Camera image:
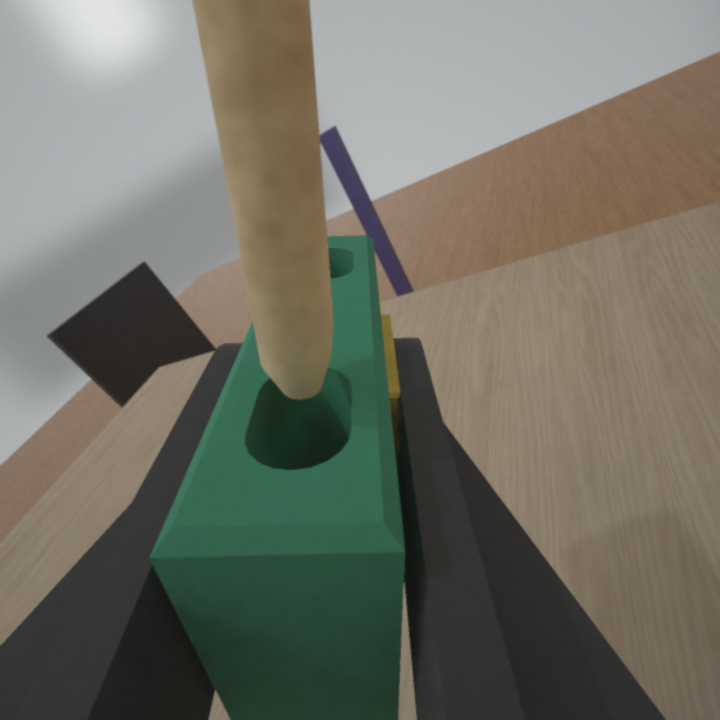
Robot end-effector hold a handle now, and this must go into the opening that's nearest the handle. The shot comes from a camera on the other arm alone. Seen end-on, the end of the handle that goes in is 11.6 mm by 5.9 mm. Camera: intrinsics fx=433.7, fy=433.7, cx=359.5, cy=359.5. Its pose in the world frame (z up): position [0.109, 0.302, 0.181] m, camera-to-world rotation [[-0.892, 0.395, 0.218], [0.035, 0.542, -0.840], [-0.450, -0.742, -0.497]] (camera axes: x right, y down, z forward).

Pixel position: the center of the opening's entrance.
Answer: [302, 409]

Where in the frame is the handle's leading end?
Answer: [304, 376]

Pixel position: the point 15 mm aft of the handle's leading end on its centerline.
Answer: [284, 216]

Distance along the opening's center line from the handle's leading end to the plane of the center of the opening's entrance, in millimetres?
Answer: 2.4 mm

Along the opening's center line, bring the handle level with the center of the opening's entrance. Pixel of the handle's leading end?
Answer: [306, 396]

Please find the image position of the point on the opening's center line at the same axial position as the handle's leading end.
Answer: [299, 388]

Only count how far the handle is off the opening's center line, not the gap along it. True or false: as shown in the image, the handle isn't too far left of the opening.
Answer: True

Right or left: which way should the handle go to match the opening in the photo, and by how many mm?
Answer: Left, 0.6 mm

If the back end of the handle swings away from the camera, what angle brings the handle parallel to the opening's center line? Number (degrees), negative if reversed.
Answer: 0.3

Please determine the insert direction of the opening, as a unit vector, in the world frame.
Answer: [0.42, 0.00, -0.91]

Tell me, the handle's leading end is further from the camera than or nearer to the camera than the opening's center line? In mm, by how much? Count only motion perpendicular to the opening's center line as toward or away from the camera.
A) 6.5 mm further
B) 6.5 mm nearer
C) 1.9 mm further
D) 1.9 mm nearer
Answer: C

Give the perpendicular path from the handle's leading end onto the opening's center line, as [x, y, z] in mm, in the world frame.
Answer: [0.3, 1.9, 0.1]

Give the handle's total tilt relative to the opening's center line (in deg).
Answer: 0.3
